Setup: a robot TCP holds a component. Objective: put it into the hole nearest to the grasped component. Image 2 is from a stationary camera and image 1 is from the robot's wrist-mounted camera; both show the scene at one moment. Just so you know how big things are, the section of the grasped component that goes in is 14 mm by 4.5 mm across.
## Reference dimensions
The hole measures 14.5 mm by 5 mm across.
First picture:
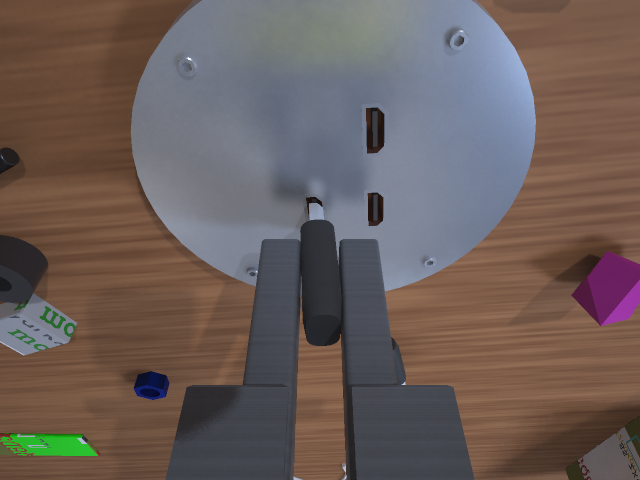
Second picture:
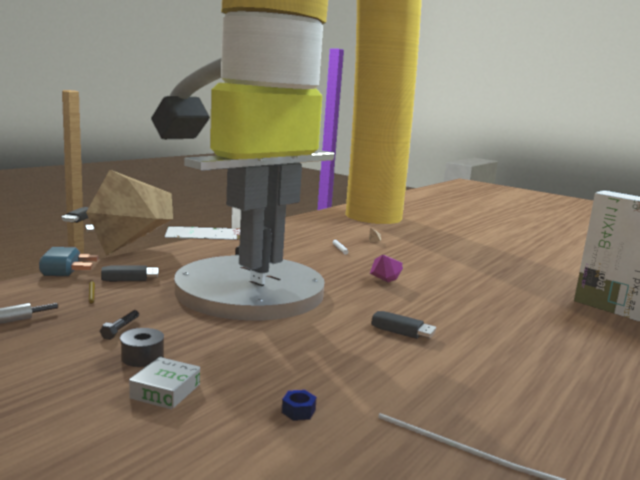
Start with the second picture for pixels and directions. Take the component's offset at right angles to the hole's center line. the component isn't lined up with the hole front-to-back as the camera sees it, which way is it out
forward, toward the camera
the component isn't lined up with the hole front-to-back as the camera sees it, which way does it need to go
back, away from the camera
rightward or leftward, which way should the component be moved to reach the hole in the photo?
leftward
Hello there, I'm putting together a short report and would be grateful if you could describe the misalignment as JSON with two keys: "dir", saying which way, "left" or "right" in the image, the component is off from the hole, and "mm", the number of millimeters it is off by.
{"dir": "right", "mm": 0.7}
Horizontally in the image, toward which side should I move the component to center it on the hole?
The left.
